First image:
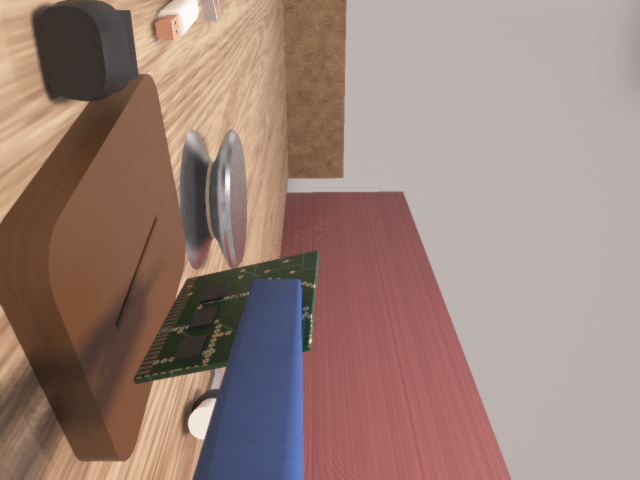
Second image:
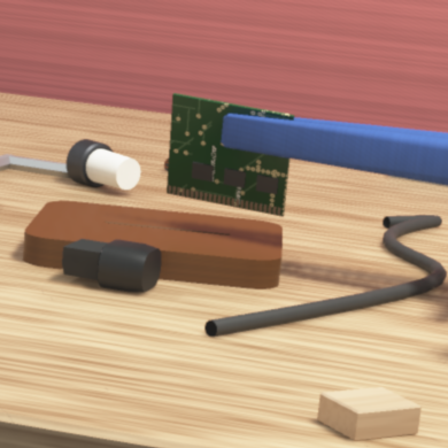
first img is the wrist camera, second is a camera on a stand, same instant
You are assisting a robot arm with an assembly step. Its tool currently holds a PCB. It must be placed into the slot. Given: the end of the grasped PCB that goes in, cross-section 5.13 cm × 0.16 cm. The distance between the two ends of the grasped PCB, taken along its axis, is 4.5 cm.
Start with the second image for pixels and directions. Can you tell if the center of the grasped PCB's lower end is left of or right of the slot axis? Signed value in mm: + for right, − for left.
+23.0
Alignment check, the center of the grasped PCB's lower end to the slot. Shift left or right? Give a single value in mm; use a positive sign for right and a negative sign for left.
-23.0
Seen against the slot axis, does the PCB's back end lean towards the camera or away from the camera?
towards
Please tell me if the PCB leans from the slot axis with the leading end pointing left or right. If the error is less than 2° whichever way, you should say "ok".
ok
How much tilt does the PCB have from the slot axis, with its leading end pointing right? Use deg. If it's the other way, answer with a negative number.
+1.1
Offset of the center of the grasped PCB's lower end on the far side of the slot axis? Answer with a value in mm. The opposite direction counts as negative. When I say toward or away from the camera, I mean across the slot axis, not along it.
+1.5
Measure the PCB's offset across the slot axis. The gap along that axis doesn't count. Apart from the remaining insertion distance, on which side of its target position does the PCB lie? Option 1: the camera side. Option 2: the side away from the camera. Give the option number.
2
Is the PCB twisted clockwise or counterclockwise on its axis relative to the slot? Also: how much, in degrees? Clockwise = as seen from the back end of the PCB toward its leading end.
13.9° clockwise
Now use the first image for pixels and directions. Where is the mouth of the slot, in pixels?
(139,265)
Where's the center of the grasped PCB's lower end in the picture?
(164,324)
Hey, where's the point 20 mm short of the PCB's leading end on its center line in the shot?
(230,310)
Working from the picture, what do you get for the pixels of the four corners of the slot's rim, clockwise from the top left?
(156,214), (157,220), (118,329), (116,323)
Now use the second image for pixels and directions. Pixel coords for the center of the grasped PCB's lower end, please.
(224,204)
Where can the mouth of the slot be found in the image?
(167,228)
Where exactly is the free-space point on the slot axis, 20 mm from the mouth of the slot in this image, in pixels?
(171,181)
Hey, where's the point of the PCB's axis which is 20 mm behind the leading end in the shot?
(228,160)
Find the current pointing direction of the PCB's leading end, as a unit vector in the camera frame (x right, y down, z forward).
[-0.07, 0.86, 0.50]
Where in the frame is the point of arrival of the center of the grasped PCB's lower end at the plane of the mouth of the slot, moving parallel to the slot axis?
(221,232)
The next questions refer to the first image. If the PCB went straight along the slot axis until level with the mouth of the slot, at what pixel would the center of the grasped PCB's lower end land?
(122,324)
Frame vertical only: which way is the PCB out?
Toward the bottom
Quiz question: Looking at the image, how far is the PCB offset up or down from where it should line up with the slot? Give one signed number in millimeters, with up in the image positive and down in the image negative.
-17.5 mm
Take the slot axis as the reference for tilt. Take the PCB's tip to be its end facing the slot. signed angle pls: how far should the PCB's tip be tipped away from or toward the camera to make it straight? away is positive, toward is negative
-9.8°
